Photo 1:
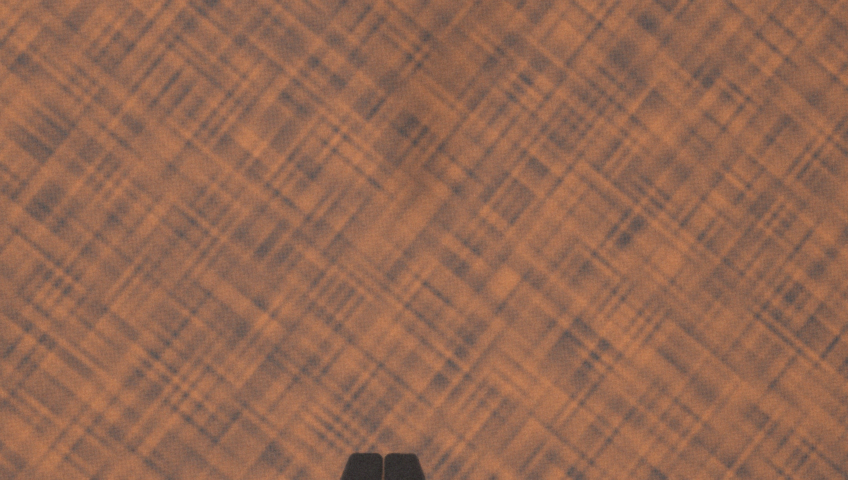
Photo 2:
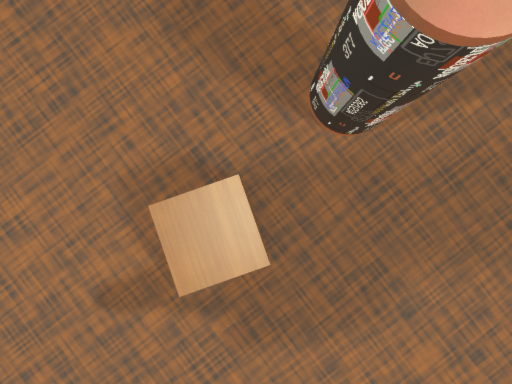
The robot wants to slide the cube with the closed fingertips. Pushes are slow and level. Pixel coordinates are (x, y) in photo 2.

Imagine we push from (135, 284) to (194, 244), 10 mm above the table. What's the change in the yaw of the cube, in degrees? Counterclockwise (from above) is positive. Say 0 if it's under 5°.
0
